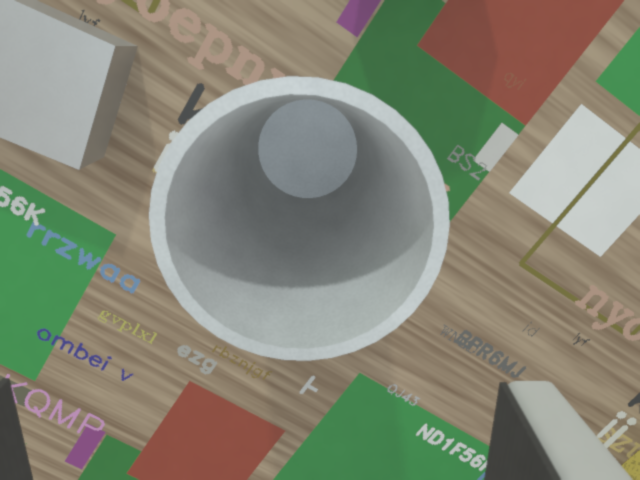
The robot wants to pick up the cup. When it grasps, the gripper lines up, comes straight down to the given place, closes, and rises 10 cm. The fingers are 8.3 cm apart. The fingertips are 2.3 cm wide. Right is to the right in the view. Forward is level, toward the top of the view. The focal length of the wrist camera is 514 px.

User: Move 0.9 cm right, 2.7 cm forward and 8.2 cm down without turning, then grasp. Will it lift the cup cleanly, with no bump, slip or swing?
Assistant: Yes.

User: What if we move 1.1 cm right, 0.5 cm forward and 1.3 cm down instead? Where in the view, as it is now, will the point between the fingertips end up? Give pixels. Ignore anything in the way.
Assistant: (320, 367)

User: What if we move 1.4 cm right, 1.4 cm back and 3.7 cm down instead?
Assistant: (331, 374)
